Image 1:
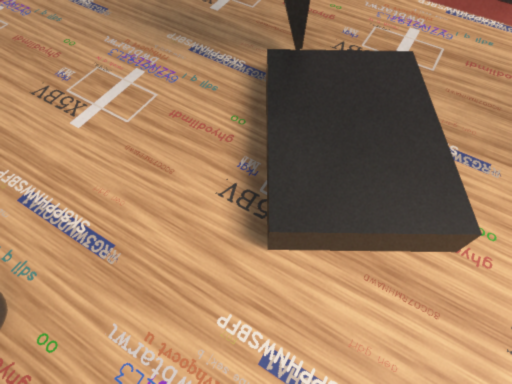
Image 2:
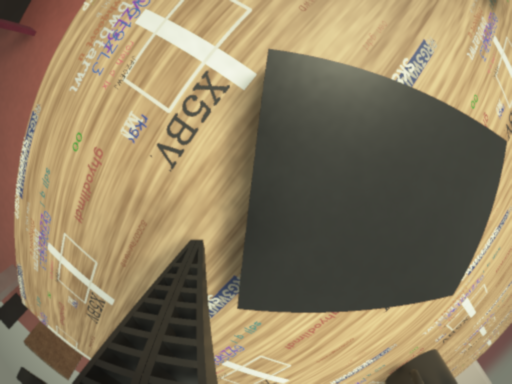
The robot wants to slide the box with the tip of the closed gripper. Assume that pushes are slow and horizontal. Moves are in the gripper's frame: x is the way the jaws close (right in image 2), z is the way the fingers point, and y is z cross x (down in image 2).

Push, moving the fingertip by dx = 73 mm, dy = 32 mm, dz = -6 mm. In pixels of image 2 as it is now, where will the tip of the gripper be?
(335, 290)

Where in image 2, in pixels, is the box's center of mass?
(400, 209)

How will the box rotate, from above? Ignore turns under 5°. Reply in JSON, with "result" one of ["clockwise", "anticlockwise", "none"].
{"result": "anticlockwise"}
